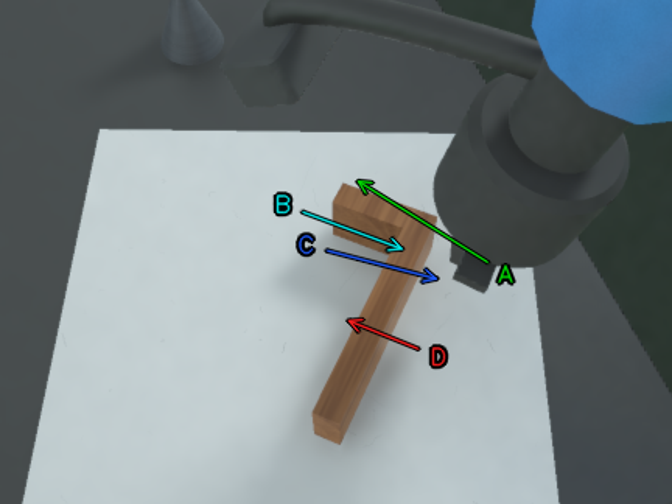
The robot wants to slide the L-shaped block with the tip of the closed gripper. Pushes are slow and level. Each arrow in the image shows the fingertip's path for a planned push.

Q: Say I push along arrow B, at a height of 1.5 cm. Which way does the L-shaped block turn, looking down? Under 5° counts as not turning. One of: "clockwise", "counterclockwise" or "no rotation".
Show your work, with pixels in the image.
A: The push goes from (302, 212) to (401, 248).
In the image, it goes mostly right.
The center of mass is at (376, 296).
The push's line passes above the center of mass.
Pushing right, above the center of mass, turns it clockwise.
Answer: clockwise
